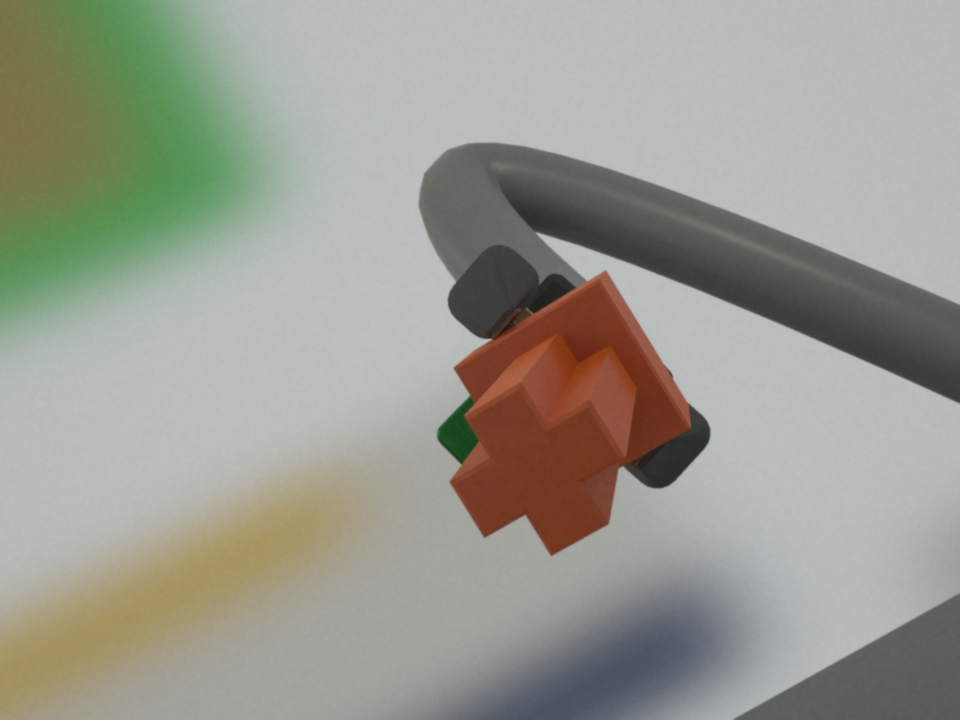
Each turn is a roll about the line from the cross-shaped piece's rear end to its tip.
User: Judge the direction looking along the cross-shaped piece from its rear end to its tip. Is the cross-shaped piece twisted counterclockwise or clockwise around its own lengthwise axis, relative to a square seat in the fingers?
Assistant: Counterclockwise
